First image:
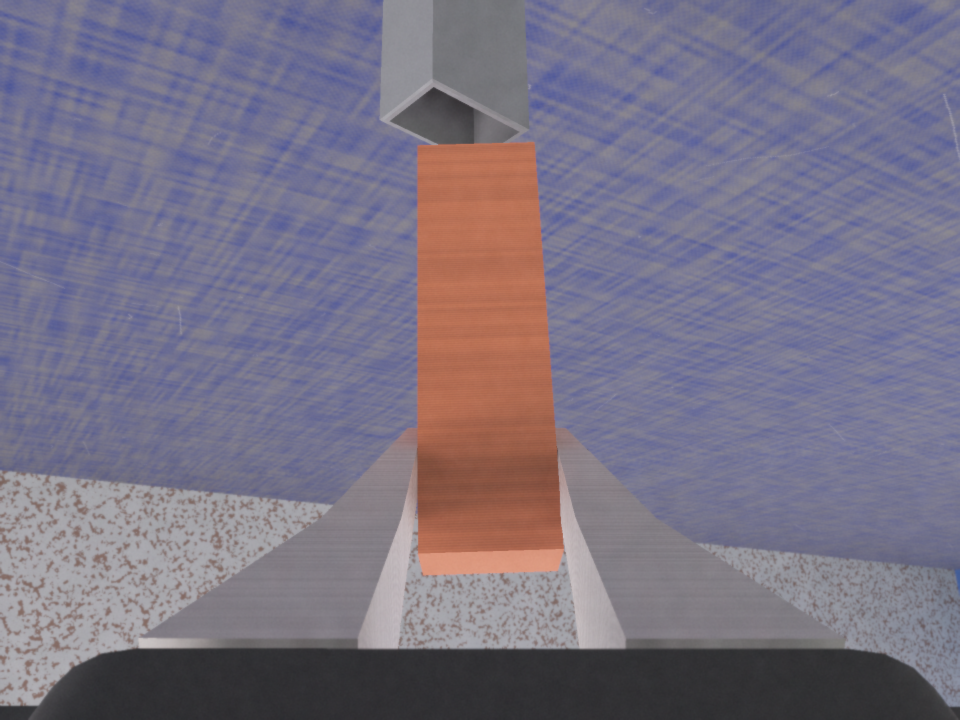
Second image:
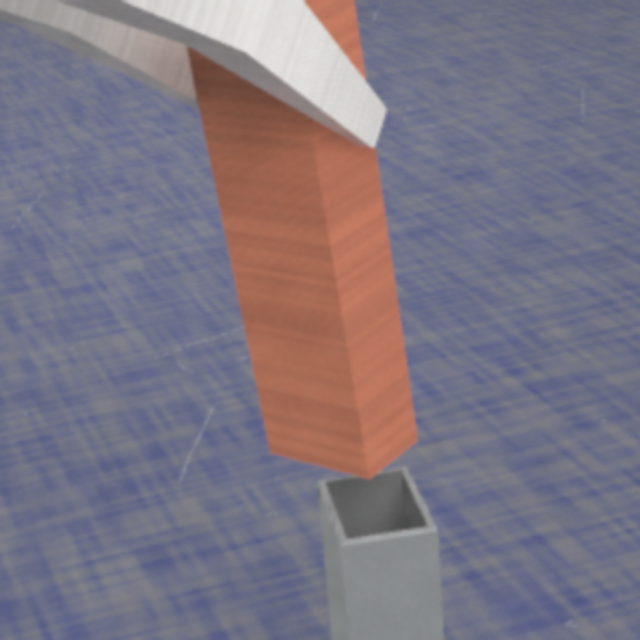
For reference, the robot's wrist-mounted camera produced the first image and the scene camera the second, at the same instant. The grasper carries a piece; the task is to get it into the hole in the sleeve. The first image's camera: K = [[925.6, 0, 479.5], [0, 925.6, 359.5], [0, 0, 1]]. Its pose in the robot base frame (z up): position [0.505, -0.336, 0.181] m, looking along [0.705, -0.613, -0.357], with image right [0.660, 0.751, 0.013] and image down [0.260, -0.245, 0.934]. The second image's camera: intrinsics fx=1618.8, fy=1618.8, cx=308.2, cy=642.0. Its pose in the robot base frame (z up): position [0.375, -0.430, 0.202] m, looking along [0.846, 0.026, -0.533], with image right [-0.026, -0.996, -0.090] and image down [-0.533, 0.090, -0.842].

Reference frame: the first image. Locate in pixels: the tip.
(476, 166)
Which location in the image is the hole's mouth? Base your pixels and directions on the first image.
(455, 126)
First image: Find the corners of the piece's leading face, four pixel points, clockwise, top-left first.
(417, 145), (534, 142), (531, 186), (421, 190)
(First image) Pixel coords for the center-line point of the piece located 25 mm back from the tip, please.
(480, 283)
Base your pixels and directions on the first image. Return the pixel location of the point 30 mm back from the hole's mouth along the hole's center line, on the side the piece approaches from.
(455, 268)
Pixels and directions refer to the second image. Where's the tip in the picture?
(343, 446)
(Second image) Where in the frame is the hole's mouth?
(375, 503)
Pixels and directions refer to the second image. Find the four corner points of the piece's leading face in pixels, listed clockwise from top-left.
(270, 453), (319, 416), (417, 440), (369, 479)
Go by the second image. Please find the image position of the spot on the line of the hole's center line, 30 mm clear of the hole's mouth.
(361, 332)
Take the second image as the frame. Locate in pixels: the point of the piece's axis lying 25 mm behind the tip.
(318, 306)
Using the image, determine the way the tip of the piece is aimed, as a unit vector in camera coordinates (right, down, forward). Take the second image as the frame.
[0.16, 0.80, 0.58]
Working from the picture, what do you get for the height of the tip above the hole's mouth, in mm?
10.4
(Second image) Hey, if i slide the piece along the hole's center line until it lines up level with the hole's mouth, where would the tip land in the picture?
(348, 503)
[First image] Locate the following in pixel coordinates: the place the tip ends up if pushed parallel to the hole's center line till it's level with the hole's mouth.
(475, 119)
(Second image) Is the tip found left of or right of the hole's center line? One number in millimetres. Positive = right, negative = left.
-4.4
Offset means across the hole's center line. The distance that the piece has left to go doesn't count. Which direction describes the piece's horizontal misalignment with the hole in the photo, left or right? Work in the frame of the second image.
Left
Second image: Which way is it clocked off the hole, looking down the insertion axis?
Counterclockwise
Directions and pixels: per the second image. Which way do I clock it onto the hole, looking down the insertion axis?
Clockwise
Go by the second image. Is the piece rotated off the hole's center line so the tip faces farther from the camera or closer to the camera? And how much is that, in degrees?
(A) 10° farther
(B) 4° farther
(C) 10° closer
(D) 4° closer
B
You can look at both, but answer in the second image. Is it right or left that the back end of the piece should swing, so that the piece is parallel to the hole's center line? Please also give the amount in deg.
4° right
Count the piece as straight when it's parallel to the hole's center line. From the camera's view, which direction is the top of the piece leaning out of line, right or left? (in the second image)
Left
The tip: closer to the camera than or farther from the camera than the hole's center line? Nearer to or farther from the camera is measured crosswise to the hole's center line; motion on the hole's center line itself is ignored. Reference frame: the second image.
Farther
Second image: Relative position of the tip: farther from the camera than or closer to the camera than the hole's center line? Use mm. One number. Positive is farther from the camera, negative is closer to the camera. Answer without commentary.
0.8
